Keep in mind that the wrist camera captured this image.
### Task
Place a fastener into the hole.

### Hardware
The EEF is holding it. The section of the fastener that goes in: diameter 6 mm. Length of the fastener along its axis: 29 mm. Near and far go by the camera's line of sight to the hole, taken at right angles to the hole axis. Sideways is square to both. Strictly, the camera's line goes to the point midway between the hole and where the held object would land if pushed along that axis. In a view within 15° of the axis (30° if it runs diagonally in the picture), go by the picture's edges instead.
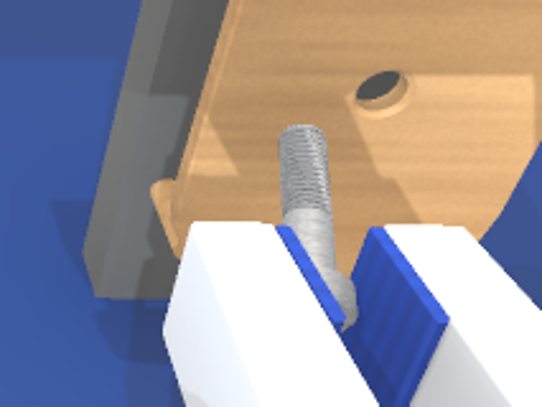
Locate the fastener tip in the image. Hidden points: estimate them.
(301, 137)
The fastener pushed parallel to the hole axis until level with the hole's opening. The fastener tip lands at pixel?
(285, 111)
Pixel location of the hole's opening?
(384, 94)
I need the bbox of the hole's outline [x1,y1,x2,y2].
[358, 74, 410, 113]
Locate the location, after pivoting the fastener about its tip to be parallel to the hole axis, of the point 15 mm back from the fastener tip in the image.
(348, 213)
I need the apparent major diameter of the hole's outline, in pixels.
55 px
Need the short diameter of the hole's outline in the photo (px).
36 px
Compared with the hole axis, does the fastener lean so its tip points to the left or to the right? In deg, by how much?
Right, 18°
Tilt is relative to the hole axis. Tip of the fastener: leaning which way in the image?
Right
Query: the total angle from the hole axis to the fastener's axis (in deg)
19°
